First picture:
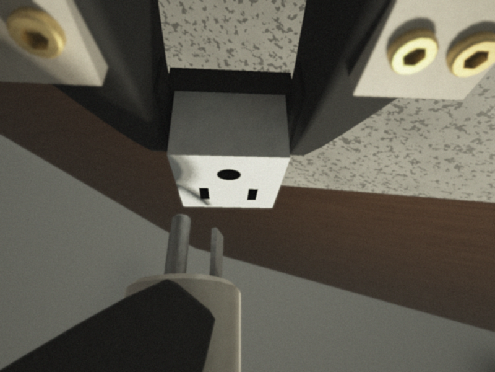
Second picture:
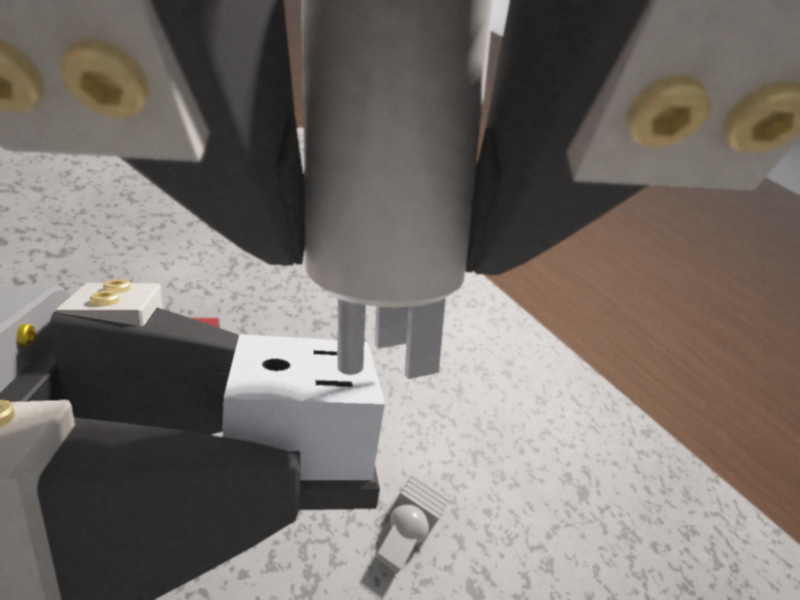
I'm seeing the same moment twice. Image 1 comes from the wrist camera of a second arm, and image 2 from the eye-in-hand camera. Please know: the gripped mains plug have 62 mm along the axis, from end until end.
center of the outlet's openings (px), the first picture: [228, 185]
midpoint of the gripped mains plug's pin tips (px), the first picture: [190, 226]
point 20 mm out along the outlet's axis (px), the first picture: [227, 266]
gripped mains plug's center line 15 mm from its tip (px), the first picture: [185, 281]
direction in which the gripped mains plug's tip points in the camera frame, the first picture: [-0.01, -0.85, 0.53]
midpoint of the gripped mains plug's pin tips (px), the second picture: [380, 364]
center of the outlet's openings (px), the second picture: [306, 366]
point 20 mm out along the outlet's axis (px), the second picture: [316, 271]
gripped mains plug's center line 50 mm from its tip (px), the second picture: [393, 64]
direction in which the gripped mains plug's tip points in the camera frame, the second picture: [-0.05, 0.93, 0.35]
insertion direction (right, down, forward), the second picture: [-0.16, 0.93, 0.33]
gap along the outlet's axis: 6.6 mm
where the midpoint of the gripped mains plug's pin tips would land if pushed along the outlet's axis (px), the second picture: [375, 395]
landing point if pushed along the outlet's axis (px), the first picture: [191, 204]
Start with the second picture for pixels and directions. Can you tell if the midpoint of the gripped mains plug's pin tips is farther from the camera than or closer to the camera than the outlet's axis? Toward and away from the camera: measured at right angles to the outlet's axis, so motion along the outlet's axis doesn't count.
closer
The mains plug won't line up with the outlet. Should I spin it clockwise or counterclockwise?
Spin it 16° clockwise.
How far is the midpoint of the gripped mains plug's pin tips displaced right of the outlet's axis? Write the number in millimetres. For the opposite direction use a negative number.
+14.0
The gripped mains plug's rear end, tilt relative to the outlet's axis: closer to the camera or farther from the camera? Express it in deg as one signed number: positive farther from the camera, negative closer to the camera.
-1
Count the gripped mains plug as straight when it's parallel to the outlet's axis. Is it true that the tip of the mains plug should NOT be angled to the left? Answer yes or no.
no
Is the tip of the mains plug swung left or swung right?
It's swung right.
